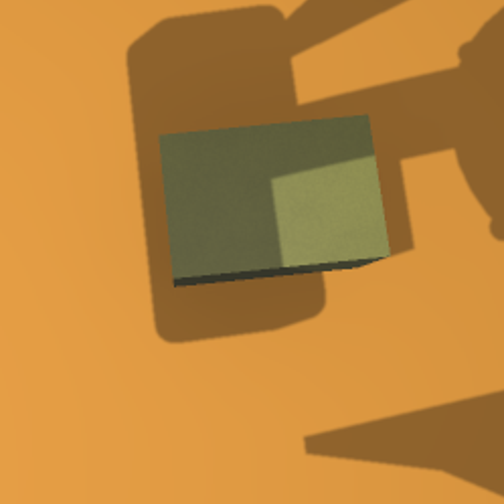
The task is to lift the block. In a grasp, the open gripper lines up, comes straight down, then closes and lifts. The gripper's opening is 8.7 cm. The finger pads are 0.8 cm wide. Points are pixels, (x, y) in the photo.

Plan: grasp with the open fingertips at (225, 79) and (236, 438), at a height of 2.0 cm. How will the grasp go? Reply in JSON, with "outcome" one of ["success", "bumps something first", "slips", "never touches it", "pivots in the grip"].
{"outcome": "success"}
